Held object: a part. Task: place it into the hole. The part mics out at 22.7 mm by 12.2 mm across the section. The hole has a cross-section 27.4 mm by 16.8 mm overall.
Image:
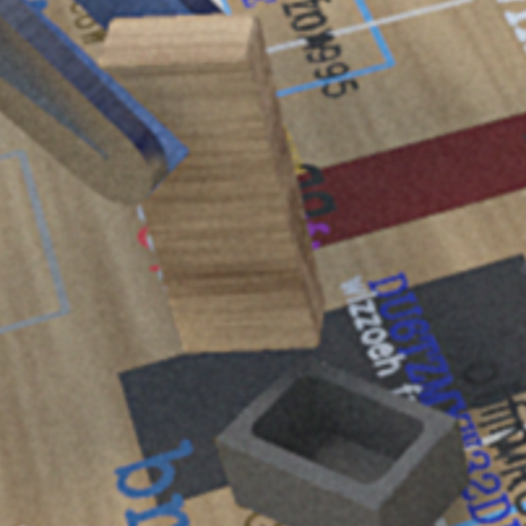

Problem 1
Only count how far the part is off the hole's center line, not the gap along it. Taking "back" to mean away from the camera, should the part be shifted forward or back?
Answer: forward
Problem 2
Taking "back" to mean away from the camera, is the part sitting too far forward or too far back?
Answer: too far back
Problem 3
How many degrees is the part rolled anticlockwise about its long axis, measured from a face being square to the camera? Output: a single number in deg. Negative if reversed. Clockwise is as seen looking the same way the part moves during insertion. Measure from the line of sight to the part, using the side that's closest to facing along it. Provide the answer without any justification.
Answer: -17.5
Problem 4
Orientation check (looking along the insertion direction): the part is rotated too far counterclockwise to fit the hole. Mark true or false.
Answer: True
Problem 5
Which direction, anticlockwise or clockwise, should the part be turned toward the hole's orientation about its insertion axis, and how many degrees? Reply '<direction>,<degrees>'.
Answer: clockwise,31.6
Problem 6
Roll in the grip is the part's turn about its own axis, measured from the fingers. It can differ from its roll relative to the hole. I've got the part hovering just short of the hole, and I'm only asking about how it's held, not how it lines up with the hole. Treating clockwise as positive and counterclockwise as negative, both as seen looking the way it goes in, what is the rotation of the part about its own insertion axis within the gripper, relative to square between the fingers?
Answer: -25.4°
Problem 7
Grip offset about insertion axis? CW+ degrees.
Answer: -25.4°
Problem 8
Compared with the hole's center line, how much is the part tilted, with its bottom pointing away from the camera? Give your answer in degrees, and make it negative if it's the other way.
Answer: 0.0
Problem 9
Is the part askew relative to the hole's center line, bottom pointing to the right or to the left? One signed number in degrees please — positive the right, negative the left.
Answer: 0.0
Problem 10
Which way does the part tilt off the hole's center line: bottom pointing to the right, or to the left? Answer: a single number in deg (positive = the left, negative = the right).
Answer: 0.0
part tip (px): (256,327)
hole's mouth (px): (337,428)
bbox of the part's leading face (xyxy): [189, 303, 322, 352]
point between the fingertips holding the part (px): (202,141)
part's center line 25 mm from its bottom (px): (227,218)
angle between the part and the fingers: 47.3 degrees
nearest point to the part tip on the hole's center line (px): (327,385)
